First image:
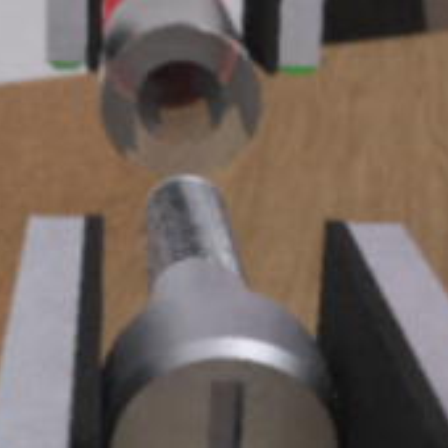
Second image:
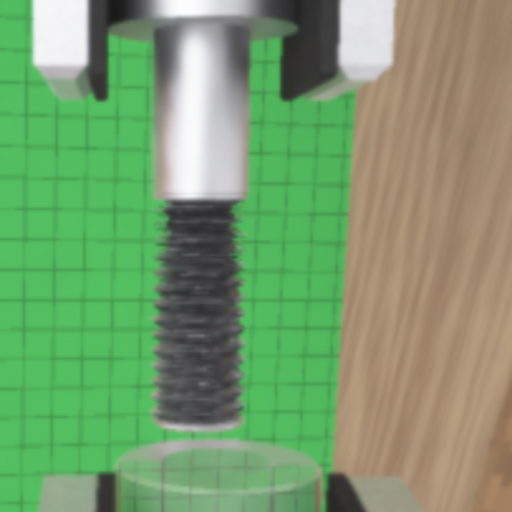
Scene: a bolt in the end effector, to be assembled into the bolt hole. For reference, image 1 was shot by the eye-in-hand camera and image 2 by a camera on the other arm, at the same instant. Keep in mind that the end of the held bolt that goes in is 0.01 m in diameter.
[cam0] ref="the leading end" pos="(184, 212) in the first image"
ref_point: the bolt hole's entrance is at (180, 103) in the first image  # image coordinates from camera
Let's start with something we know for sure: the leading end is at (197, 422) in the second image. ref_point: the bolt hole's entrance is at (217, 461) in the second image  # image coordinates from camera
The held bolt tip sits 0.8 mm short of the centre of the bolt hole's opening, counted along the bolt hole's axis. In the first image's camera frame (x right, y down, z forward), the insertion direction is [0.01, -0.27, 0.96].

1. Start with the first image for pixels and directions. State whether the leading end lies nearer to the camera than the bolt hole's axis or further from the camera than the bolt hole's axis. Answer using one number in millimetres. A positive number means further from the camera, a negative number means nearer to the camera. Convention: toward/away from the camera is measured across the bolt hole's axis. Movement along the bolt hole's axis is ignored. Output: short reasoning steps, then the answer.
The first image: leading end at (184, 212), bolt hole at (180, 103)
The second image: leading end at (197, 422), bolt hole at (217, 461)
Let g be the gap along the axis, d the offset away from the first image's camera, and s the offset to the right in the first image
s ≈ -1.8 mm
In the first image it looks 12.8 mm out along the axis: 0.28 g + 0.96 d + 0.02 s = 12.8
In the second image it looks 4.0 mm out along the axis: 0.97 g + 0.24 d - 0.07 s = 4.0
Solving: g = 0.7 mm, d = 13.2 mm
Answer: 13.2

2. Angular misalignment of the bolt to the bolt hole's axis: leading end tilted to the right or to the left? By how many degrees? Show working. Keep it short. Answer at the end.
Leading end at (184, 212)
30 mm back along its center line: (204, 335)
If it were straight, that would be at (204, 335)
The difference has a component of 0.0 px to the right
At about 10.92 px/mm, that's 0.0 / 10.92 = 0.0 mm
Its rear end leans asin(0.0 / 30) = 0° that way
Answer: 0°
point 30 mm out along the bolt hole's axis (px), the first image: (199, 197)
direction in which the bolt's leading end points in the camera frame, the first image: [0.01, -0.27, 0.96]
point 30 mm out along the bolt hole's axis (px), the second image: (222, 129)
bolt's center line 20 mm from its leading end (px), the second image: (199, 229)
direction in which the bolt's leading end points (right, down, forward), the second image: [0.00, 0.99, 0.14]
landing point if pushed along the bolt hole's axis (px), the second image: (197, 429)
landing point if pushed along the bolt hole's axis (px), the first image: (184, 210)
